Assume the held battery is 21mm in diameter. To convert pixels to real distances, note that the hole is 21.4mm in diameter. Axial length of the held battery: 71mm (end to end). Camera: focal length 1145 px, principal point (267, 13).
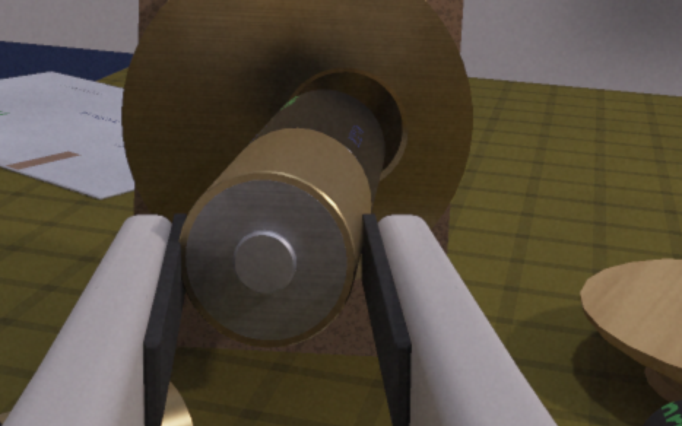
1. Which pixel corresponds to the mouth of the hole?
(344, 130)

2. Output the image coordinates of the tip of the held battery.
(325, 148)

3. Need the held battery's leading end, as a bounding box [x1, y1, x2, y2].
[267, 89, 384, 206]

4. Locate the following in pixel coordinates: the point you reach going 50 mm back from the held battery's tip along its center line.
(288, 218)

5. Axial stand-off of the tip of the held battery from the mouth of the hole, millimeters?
Unclear when looking along the axis: probably 0 to 17 mm. A side view would settle it.

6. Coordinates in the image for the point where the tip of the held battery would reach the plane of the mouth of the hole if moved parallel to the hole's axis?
(324, 136)

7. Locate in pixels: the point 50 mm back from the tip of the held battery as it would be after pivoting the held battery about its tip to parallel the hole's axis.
(333, 244)

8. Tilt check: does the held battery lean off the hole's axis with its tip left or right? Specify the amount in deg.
right, 7 deg

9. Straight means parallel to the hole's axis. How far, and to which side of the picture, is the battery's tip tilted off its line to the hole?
7° to the right

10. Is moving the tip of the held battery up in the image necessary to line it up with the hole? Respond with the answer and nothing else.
yes

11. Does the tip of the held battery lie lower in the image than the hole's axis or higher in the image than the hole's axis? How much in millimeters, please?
lower, 1 mm

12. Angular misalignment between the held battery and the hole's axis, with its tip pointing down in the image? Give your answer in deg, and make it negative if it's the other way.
4
